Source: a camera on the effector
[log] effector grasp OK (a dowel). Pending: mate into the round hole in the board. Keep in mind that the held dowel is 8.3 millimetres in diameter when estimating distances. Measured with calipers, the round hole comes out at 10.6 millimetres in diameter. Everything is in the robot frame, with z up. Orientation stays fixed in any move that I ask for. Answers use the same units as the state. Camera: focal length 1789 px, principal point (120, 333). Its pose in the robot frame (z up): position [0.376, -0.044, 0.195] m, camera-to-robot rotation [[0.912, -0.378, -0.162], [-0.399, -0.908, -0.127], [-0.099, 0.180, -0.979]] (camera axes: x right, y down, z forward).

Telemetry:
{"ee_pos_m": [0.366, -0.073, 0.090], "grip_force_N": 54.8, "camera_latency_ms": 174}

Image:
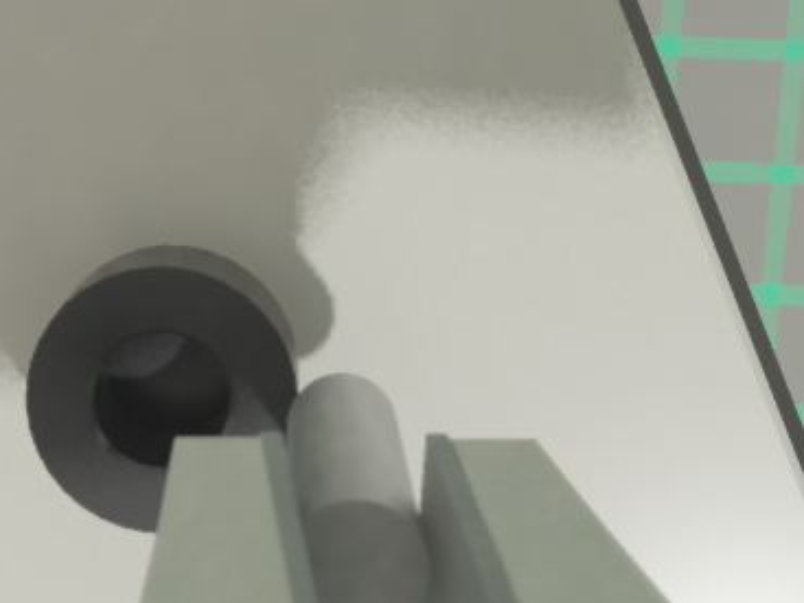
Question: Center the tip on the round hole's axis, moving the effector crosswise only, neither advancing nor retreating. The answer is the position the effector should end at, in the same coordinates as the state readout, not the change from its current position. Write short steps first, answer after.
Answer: Now at [0.366, -0.073, 0.090]
Move by [-0.012, 0.007, 0.000]
x: 0.366 - 0.012 = 0.354
y: -0.073 + 0.007 = -0.066
z: 0.090 + 0.000 = 0.090
Final answer: [0.354, -0.066, 0.090]
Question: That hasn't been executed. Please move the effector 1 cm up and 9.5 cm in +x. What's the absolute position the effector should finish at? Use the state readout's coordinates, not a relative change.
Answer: [0.461, -0.073, 0.100]
